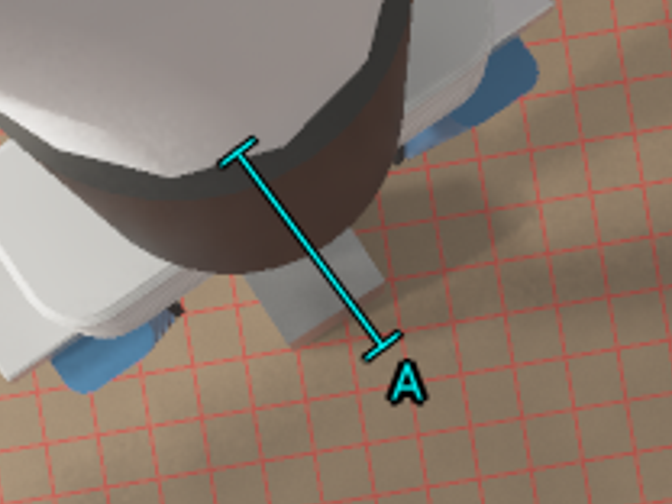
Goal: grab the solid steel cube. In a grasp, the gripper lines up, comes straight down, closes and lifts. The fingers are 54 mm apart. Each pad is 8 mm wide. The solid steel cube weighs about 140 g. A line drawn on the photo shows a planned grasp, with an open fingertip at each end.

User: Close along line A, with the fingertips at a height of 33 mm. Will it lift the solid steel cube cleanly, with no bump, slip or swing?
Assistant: No.
